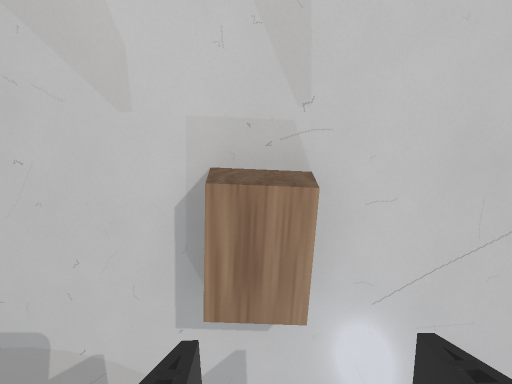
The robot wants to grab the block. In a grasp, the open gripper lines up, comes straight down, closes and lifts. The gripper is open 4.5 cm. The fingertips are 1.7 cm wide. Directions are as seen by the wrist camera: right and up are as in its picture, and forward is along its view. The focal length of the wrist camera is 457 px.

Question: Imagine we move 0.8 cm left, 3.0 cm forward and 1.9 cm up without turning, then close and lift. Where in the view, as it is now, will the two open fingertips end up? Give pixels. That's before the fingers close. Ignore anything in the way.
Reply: [185, 262] and [348, 257]

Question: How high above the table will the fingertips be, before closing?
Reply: 2.5 cm

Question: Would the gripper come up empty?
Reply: Yes.
